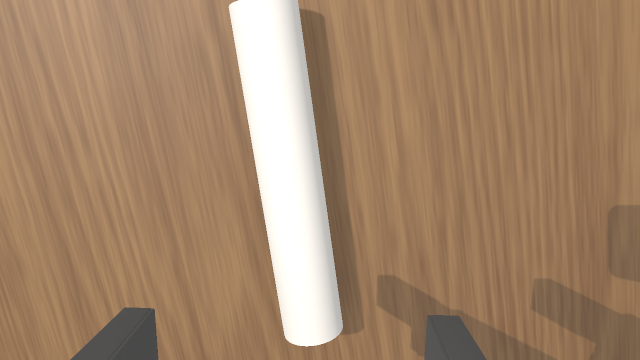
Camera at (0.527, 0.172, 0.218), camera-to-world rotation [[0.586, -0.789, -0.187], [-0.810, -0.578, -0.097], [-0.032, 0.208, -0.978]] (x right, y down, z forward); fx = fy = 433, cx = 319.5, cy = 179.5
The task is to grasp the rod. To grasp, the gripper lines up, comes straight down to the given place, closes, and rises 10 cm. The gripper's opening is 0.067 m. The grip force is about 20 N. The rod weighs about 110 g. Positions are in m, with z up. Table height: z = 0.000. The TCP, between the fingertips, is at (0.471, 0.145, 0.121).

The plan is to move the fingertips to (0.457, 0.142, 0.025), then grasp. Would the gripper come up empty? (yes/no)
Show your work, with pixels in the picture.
Open fingertips: (227, 247) and (368, 249)
Their height above the table: 0.025 m
Way in: clear.
The fingers overlap it by 0.006 m from their tips.
They meet a corner or a slope.
That's too steep for friction to hold.
Answer: yes

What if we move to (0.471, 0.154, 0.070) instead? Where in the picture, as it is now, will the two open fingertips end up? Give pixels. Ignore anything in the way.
(191, 245) and (376, 249)
